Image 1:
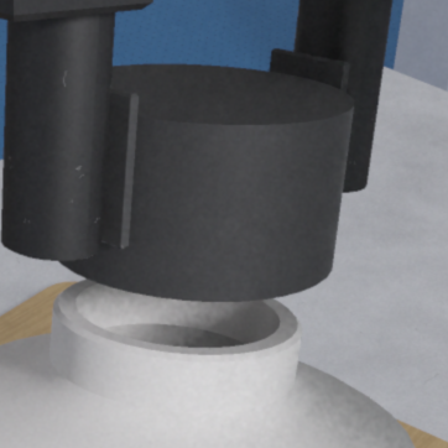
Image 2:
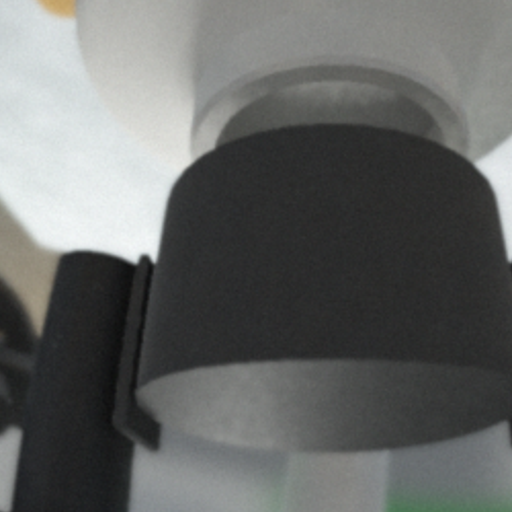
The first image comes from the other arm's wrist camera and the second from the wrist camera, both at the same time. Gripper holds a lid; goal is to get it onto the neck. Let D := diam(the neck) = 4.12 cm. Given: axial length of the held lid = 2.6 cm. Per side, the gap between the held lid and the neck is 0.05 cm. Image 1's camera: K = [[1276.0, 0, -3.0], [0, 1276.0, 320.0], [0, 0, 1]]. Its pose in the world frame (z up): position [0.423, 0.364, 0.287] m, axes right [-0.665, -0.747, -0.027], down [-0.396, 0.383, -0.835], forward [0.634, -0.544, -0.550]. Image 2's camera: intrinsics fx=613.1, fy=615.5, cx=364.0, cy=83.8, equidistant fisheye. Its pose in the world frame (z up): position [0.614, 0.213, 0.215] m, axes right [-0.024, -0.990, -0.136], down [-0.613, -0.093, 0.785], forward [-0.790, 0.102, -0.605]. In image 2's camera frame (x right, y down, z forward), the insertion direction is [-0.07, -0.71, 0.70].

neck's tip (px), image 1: (176, 309)
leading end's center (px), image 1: (189, 252)
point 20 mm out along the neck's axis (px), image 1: (189, 193)
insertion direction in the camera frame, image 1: [-0.05, 0.93, 0.35]
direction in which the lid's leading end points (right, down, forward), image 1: [-0.03, 0.93, 0.37]
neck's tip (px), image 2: (330, 163)
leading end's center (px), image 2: (332, 230)
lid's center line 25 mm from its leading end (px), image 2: (334, 409)
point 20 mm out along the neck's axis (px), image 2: (336, 289)
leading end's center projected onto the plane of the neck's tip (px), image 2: (329, 169)
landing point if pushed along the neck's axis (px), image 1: (182, 312)
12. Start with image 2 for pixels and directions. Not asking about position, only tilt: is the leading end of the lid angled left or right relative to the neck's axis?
right
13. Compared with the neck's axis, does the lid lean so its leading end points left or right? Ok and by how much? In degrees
right, 2.0°
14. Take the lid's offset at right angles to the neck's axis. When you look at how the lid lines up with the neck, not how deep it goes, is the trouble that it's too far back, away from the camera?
Yes
